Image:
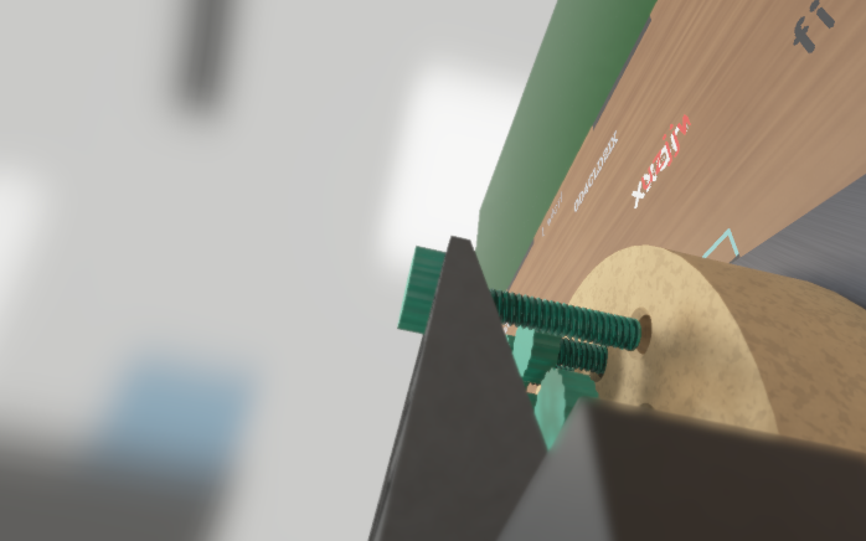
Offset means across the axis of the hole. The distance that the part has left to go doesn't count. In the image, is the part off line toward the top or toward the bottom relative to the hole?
Toward the bottom
